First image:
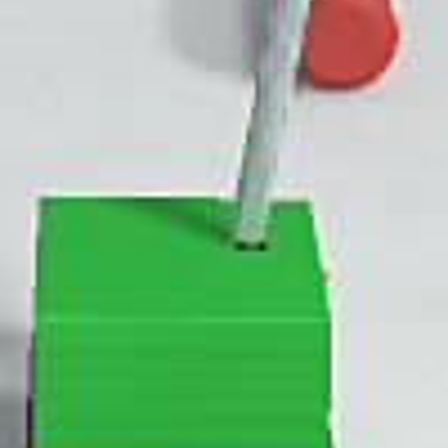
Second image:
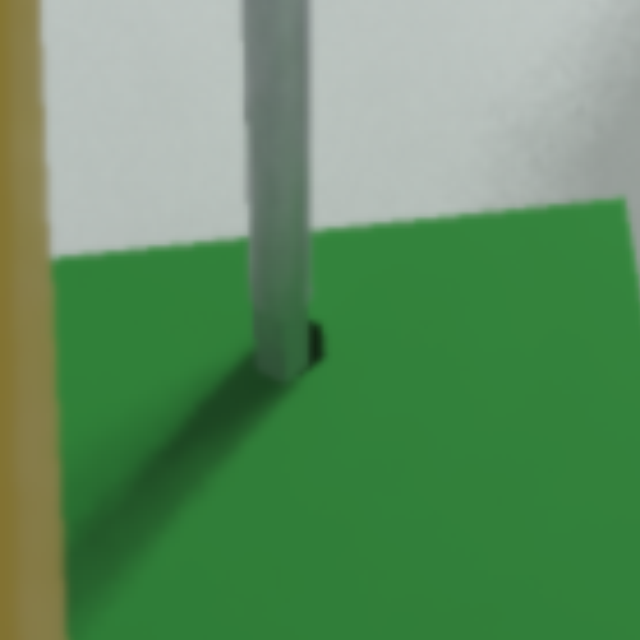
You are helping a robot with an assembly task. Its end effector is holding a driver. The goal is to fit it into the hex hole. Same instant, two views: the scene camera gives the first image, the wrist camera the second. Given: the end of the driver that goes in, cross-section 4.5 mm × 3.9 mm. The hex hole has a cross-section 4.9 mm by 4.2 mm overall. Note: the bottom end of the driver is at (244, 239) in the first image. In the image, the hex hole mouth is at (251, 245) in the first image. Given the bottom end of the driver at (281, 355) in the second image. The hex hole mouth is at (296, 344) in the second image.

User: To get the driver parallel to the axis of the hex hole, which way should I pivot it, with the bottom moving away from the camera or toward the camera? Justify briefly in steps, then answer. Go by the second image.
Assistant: If it were straight, the driver would be seen about 16° from end-on
It's seen about 26° from end-on
Its tail end leans 26 - 16 = 10° away from the camera, so its bottom points toward the camera
Answer: away

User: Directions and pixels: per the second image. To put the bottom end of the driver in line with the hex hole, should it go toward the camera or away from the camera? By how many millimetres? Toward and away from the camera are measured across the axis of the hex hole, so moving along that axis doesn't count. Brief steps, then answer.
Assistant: The second image: bottom at (281, 355), hex hole at (296, 344)
The first image: bottom at (244, 239), hex hole at (251, 245)
Let g be the gap along the axis, d the offset away from the second image's camera, and s the offset to the right in the second image
s ≈ -1.1 mm
In the second image it looks -0.8 mm out along the axis: 0.29 g + 0.96 d + 0.01 s = -0.8
In the first image it looks 0.8 mm out along the axis: 0.94 g - 0.03 d - 0.33 s = 0.8
Solving: g = 0.4 mm, d = -1.0 mm
Answer: away, 1.0 mm

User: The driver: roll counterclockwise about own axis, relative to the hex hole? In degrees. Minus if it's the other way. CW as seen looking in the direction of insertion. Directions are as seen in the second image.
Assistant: -1

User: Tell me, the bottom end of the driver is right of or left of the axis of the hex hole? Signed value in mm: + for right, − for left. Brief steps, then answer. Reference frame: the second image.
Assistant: Bottom at (281, 355), hex hole at (296, 344)
Gap along the axis ≈ 0.5 mm
Pushed straight in, it lands at (281, 357)
Its miss has a component of 14.3 px left
Scale that way ≈ 13.34 px/mm
Offset = 14.3 / 13.34 = 1.1 mm
Answer: -1.1
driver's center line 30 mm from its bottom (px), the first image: (288, 14)
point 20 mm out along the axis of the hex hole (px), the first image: (254, 94)
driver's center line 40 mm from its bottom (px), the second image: (277, 70)
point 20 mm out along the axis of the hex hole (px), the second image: (298, 256)
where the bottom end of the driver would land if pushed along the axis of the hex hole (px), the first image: (244, 242)

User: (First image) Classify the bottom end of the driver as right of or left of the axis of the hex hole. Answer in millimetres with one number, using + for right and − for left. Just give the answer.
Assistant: -0.9

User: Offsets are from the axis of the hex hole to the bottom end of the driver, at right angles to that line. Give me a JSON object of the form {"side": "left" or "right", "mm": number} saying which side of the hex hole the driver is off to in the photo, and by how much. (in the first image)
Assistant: {"side": "left", "mm": 0.9}
